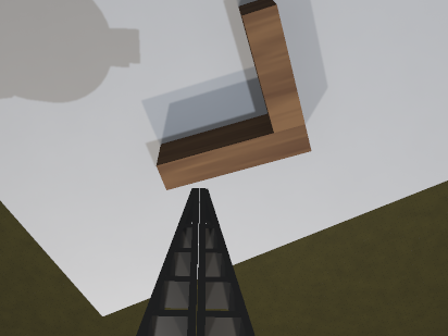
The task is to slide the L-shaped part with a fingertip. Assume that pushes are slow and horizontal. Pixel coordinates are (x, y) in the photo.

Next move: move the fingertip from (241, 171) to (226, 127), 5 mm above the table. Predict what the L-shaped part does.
It slides, and turns clockwise by about 15° (seen from above).
